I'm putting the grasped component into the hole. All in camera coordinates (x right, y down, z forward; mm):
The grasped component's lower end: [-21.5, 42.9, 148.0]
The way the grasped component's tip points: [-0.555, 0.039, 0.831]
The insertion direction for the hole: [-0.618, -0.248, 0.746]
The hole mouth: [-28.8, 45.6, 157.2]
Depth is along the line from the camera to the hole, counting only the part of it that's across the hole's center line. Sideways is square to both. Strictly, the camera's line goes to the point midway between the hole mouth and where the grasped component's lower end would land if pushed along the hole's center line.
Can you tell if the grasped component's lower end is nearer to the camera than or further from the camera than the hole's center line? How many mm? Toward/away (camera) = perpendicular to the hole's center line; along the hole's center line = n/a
Nearer, 4.0 mm
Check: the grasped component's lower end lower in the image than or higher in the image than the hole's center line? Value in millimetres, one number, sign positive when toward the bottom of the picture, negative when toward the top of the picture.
-3.8
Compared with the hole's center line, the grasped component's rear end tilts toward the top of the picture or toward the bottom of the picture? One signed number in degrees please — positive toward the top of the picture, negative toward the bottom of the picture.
8
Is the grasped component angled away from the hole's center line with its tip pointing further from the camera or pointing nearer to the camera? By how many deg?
Further, 16°
